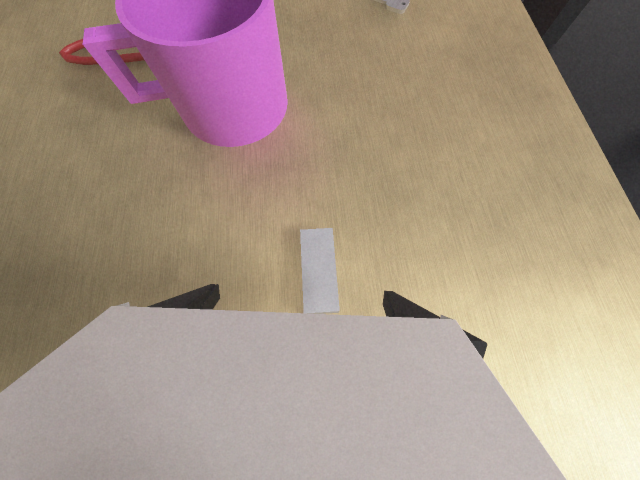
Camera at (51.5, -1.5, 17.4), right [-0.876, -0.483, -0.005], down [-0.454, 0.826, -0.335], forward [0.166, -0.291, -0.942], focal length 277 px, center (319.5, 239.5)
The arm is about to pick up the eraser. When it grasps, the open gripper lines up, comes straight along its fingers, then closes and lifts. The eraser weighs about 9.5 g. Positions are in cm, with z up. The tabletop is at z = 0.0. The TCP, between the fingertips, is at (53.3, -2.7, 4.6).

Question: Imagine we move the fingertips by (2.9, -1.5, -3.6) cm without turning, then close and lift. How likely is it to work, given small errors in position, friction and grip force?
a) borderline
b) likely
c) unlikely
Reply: a

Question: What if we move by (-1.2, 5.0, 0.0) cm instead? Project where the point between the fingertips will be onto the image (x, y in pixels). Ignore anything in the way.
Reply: (263, 418)

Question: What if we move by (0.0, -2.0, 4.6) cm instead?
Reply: (322, 217)

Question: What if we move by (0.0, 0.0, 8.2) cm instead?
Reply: (269, 225)

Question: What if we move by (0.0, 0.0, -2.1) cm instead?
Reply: (303, 300)

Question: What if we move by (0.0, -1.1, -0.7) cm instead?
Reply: (313, 276)
